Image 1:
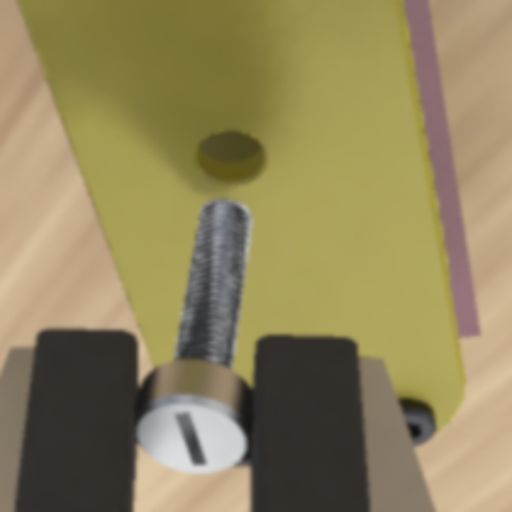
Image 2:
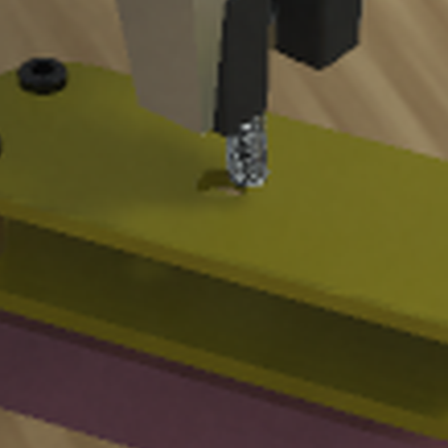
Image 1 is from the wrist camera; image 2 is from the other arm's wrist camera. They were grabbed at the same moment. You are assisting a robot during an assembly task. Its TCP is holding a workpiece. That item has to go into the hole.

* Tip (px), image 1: (226, 216)
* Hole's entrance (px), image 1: (230, 158)
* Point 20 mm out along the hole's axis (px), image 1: (229, 374)
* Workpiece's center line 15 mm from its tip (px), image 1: (201, 376)
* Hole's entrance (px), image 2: (221, 183)
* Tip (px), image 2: (248, 175)
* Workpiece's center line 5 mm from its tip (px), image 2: (245, 135)
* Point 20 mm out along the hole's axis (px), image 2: (223, 7)
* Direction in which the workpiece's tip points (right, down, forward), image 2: [-0.02, 0.74, 0.67]
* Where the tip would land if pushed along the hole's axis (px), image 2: (247, 196)
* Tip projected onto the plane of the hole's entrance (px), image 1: (226, 193)
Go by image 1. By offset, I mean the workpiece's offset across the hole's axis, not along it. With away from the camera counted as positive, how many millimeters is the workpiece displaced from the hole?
3.4 mm
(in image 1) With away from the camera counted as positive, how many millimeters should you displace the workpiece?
-3.4 mm
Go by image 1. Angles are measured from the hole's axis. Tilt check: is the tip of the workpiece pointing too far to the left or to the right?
right
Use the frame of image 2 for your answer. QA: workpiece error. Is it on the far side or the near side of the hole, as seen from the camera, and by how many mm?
Near side, 2.3 mm
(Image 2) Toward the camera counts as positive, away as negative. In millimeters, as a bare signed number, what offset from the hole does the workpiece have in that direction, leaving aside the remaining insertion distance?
2.3
